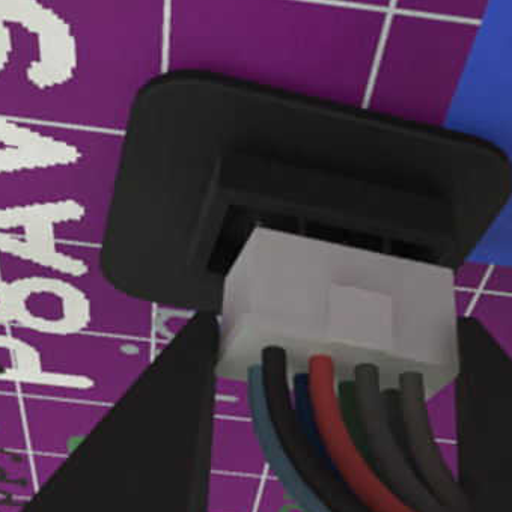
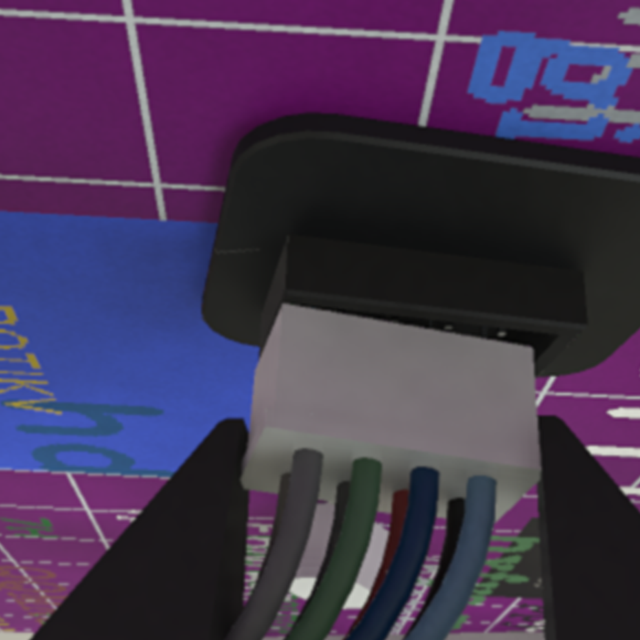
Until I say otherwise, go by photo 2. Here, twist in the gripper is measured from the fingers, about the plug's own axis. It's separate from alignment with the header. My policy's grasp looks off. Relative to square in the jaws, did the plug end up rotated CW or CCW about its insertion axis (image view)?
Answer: CW

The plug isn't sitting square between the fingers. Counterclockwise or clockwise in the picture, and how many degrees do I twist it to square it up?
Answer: Counterclockwise, 21°

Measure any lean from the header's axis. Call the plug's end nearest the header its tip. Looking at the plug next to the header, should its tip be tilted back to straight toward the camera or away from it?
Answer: Its tip should be tilted back toward the camera.

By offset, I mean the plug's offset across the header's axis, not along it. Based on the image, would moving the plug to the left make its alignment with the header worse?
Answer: Yes

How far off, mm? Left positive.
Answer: 3 mm

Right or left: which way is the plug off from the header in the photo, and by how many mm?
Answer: Left, 3 mm

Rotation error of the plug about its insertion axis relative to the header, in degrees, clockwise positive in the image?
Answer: +3

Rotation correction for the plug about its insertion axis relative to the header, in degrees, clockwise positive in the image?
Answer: -3

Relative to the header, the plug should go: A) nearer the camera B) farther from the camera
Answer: B

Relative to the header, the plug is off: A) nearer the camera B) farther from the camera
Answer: A
